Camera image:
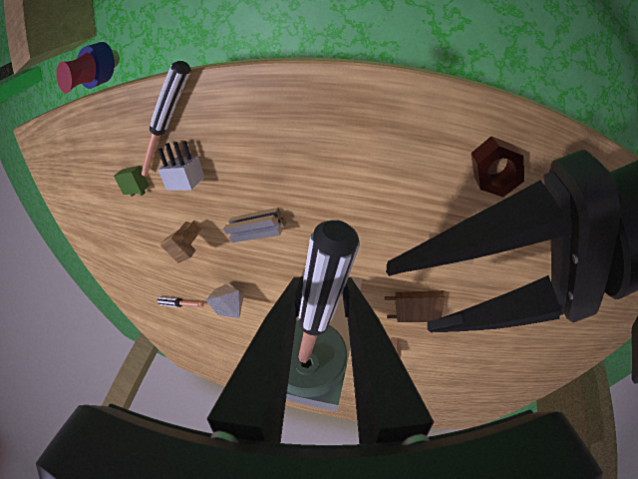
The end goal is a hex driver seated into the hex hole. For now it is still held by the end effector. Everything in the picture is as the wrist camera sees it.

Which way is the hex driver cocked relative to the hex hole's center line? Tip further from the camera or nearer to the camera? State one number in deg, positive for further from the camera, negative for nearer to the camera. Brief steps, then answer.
Tip at (303, 358)
50 mm back along its center line: (310, 334)
If it were straight, that would be at (298, 330)
The difference has a component of 6.0 px nearer to the camera
At about 1.32 px/mm, that's 6.0 / 1.32 = 4.5 mm
Its back end leans asin(4.5 / 50) = 5° that way, so its tip points further from the camera
=> 5
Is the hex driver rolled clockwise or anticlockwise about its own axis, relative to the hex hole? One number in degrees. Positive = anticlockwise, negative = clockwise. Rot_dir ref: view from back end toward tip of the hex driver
3
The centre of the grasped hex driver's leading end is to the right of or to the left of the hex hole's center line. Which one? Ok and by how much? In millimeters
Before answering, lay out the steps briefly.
Tip at (303, 358), hex hole at (306, 362)
Gap along the axis ≈ 5.5 mm
Pushed straight in, it lands at (304, 360)
Its miss has a component of 1.9 px to the left
Scale that way ≈ 1.2 px/mm
Offset = 1.9 / 1.2 = 1.6 mm
=> 1.6 mm left
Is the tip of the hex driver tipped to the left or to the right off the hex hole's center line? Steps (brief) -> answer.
Tip at (303, 358)
50 mm back along its center line: (310, 334)
If it were straight, that would be at (298, 330)
The difference has a component of 10.9 px to the right
At about 1.51 px/mm, that's 10.9 / 1.51 = 7.2 mm
Its back end leans asin(7.2 / 50) = 8° that way, so its tip points to the left
=> Left
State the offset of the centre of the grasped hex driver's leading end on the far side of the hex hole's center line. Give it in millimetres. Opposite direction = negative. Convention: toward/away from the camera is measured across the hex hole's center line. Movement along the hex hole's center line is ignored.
2.4
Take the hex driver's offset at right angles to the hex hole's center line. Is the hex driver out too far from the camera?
Yes
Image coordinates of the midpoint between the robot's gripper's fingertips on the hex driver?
(322, 283)
